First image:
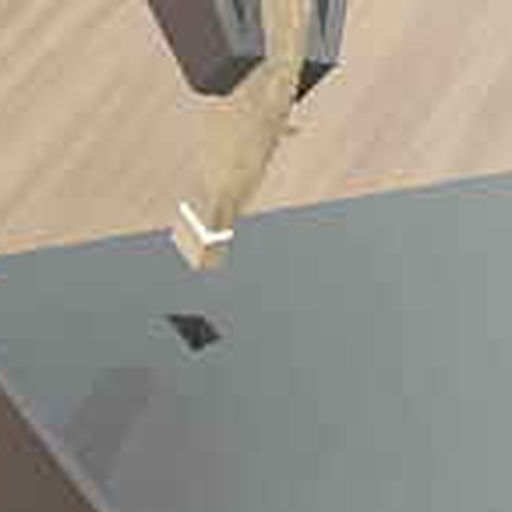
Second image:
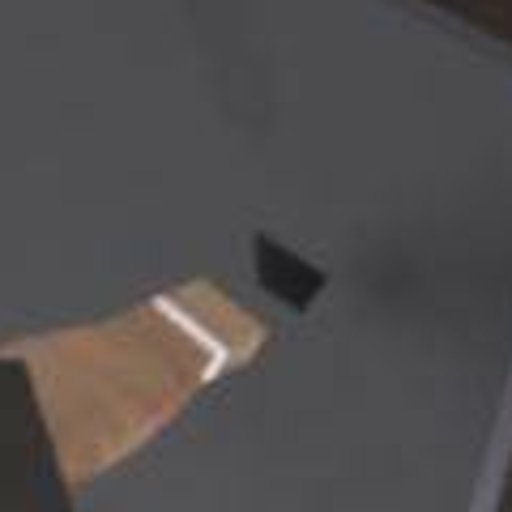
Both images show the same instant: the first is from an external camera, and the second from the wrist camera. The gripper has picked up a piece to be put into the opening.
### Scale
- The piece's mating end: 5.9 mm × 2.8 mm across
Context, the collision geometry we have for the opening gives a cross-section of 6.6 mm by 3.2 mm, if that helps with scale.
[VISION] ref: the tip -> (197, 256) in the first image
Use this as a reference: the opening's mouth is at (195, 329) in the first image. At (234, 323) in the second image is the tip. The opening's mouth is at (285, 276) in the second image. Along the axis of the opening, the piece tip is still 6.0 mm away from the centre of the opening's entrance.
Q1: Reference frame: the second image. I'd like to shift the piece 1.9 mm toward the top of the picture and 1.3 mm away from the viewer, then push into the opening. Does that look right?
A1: Not yet. Tilt the piece's rear end 9° toward the top of the picture and 9° toward the viewer, pivoting on its tip. Twist it 4° anticlockwise, as seen from its rear end. Then make that move, and guide it straight in.
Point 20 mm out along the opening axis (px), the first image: (213, 127)
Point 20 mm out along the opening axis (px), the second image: (22, 340)
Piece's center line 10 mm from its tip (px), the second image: (95, 387)
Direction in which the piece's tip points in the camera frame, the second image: [0.82, -0.36, 0.44]
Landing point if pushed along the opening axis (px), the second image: (308, 304)
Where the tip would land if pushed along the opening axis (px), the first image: (192, 315)
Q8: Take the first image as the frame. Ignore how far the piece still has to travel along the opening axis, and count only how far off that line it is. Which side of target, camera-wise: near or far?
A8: Far.
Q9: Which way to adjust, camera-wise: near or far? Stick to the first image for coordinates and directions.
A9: Near.
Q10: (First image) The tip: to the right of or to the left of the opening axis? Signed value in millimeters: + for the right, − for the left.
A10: -0.4
